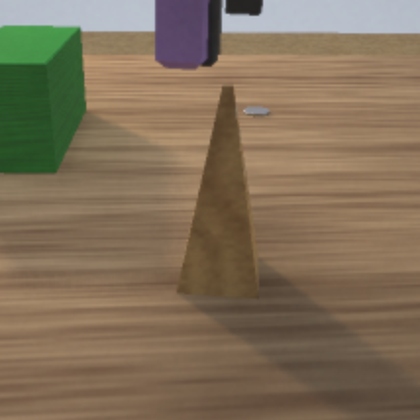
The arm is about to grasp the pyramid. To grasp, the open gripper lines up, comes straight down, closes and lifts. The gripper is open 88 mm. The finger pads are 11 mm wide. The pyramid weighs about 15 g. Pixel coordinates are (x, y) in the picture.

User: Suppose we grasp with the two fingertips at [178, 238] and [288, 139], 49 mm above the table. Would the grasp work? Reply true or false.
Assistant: false
